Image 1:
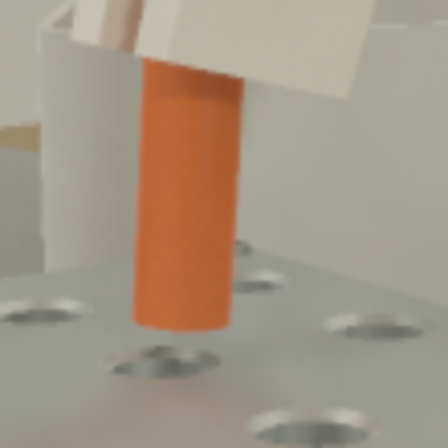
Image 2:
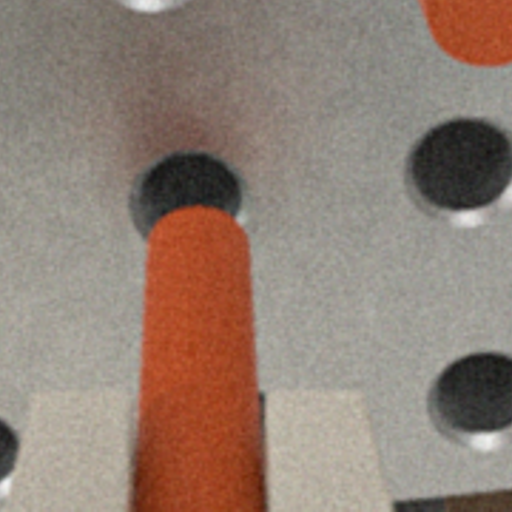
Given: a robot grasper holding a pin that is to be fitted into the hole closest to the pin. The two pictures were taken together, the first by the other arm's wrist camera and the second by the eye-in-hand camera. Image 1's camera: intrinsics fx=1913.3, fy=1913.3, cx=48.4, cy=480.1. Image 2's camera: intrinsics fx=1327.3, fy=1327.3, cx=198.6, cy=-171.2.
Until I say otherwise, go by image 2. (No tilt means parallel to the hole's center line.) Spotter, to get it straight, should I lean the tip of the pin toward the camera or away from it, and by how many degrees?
Away from the camera, 4°

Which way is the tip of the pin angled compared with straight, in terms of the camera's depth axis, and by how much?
Toward the camera, 4°

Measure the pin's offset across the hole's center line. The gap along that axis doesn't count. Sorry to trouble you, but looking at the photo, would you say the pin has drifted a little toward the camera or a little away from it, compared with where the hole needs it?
away
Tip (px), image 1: [181, 320]
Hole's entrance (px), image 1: [160, 361]
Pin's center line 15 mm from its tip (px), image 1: [187, 197]
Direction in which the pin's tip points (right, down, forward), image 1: [-0.03, 0.96, 0.29]
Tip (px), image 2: [198, 250]
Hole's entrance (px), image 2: [190, 204]
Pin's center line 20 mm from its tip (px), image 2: [198, 379]
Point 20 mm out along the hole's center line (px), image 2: [189, 313]
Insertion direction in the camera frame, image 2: [0.00, -0.29, 0.96]
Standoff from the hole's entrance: 4.6 mm
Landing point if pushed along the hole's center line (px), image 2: [198, 227]
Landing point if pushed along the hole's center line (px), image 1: [181, 357]

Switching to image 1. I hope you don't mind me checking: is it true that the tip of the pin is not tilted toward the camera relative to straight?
No

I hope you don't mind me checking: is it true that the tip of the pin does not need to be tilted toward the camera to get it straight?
Yes

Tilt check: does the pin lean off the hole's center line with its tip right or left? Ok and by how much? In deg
Left, 3°

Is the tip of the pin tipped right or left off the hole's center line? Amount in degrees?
Left, 3°

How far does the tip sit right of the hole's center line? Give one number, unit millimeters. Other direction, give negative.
+2.5

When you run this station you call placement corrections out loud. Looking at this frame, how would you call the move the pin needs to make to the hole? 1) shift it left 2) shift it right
1
